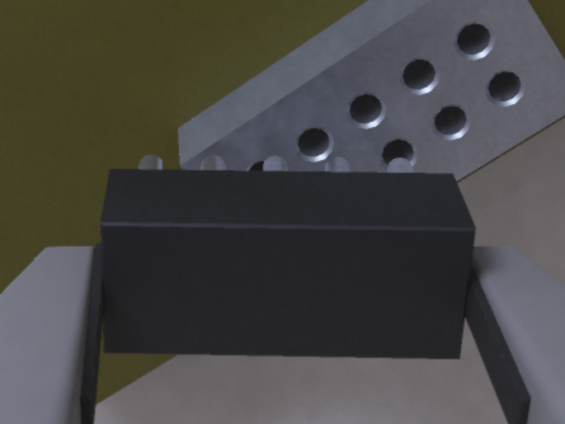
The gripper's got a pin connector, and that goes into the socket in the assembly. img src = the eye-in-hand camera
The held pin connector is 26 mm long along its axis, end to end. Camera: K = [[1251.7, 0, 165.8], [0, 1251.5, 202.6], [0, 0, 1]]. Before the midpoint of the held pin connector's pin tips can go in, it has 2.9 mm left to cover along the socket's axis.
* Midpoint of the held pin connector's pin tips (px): (273, 195)
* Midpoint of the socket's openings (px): (382, 133)
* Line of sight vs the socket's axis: 27°
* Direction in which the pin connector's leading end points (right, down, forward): [0.03, -0.44, 0.90]
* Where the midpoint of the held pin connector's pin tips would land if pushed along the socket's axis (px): (271, 184)
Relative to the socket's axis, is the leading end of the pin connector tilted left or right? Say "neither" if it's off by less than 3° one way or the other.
neither
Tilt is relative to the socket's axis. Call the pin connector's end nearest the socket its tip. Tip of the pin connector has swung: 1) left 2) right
2
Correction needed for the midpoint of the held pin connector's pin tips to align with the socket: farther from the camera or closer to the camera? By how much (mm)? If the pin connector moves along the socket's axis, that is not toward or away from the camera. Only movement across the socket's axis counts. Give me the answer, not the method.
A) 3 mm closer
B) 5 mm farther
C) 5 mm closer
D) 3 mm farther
A
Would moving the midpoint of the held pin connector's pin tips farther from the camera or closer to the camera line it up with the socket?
Closer
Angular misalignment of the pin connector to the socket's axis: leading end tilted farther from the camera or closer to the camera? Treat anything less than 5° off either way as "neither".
neither
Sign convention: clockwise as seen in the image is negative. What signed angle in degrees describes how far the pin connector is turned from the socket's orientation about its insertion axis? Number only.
-36
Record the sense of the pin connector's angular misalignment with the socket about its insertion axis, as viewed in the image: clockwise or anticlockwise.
clockwise
